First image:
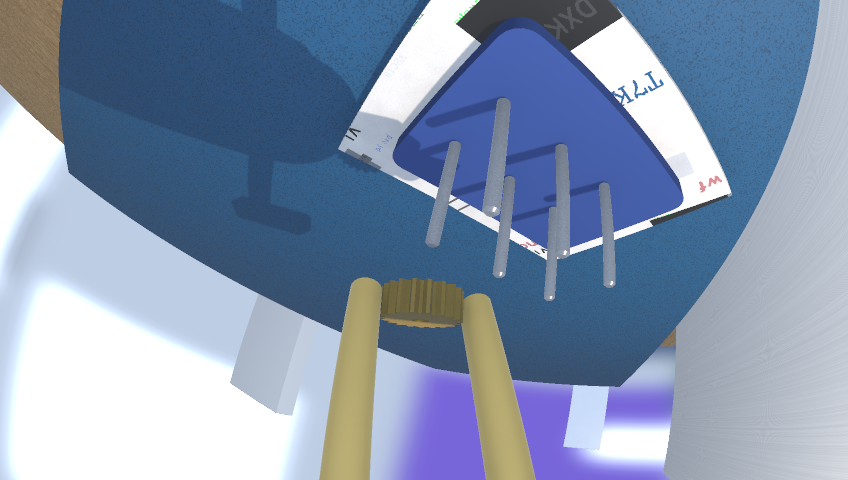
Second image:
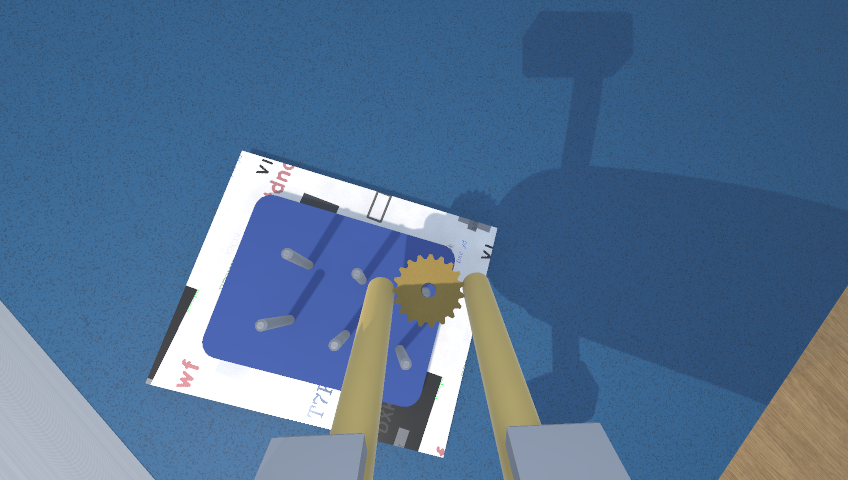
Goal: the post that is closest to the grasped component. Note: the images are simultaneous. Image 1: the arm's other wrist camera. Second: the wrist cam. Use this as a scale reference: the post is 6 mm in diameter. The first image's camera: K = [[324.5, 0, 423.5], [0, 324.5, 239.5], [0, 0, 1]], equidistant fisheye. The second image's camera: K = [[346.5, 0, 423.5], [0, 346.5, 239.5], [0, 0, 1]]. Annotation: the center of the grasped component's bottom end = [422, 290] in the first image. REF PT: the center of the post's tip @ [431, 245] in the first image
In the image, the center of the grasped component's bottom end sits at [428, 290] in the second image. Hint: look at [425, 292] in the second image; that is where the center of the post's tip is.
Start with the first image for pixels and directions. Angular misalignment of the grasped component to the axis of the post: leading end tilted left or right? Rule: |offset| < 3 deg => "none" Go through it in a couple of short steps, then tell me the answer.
Leading end at [422, 290]
10 mm back along its center line: [421, 315]
If it were straight, that would be at [417, 314]
The difference has a component of 4.1 px right
At about 2.58 px/mm, that's 4.1 / 2.58 = 1.6 mm
Its back end leans asin(1.6 / 10) = 9° that way, so its leading end points left
Answer: Left
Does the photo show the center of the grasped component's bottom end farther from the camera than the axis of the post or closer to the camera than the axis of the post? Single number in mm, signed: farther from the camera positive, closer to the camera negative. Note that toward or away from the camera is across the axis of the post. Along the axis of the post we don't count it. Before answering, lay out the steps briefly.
Leading end at [422, 290], post at [431, 245]
Gap along the axis ≈ 19.8 mm
Pushed straight on, it lands at [433, 246]
Its miss has a component of 0.7 px farther from the camera
Scale that way ≈ 1.0 px/mm
Offset = 0.7 / 1.0 = 0.7 mm
Answer: 0.7
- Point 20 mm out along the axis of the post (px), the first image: [420, 290]
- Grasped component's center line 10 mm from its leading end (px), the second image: [428, 290]
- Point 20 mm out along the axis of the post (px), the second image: [430, 291]
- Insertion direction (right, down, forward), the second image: [-0.13, 0.17, 0.98]
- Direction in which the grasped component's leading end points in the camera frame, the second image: [0.03, 0.17, 0.99]
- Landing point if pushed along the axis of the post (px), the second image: [423, 291]
